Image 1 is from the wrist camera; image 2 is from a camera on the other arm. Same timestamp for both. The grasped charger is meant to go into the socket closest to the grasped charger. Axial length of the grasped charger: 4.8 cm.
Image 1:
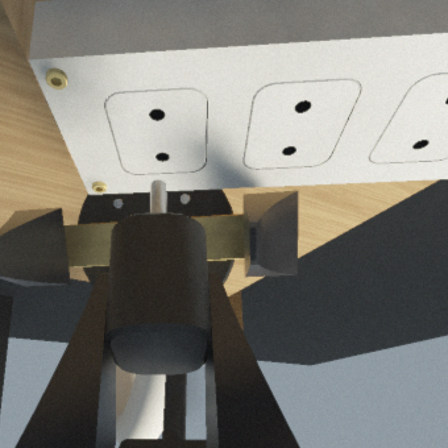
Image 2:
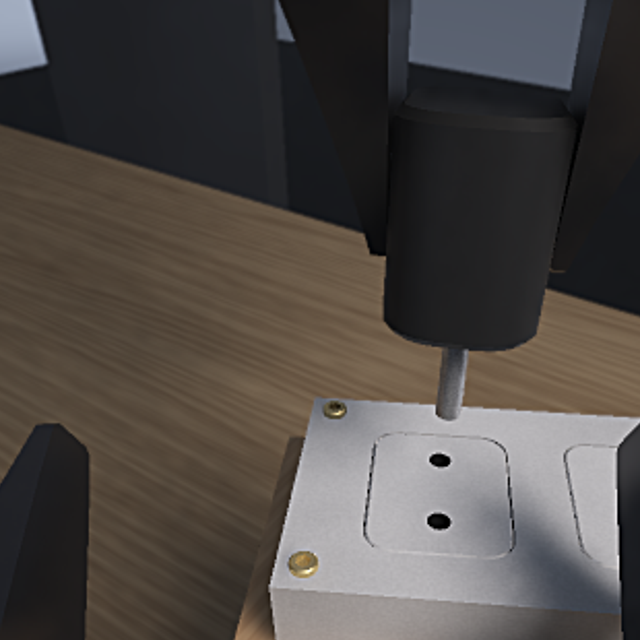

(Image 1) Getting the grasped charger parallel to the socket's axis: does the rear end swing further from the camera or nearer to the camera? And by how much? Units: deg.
8 degrees further
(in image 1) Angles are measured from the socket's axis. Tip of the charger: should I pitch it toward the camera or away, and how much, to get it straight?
Toward, 8°
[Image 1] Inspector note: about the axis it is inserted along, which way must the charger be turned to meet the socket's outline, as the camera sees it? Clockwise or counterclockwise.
counterclockwise
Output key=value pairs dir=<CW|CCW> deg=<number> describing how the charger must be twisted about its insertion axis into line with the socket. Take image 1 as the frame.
dir=CCW deg=4
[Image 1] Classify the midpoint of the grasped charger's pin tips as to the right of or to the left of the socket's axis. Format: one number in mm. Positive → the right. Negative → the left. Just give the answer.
-0.2
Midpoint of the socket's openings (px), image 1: (160, 137)
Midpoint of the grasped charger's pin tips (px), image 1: (159, 206)
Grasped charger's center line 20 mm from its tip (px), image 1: (159, 263)
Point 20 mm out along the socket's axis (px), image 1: (159, 191)
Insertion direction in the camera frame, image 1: [-0.01, -0.96, 0.29]
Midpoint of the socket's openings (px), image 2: (439, 489)
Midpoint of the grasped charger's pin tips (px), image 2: (450, 391)
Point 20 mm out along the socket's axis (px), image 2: (448, 413)
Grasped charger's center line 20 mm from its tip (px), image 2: (463, 285)
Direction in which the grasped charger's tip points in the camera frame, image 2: [-0.05, 0.81, 0.59]
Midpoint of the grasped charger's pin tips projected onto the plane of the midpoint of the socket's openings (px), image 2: (438, 489)
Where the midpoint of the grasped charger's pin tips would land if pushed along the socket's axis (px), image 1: (159, 137)
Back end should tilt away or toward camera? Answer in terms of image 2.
toward
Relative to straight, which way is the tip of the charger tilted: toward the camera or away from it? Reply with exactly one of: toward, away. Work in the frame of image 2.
toward
